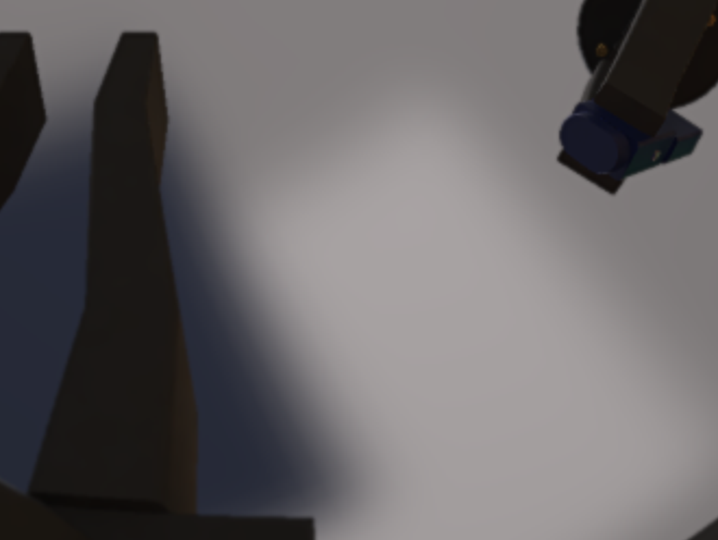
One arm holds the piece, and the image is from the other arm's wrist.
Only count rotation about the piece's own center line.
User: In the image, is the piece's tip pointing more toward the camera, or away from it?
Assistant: toward
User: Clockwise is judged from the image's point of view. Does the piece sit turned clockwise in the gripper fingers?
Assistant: no
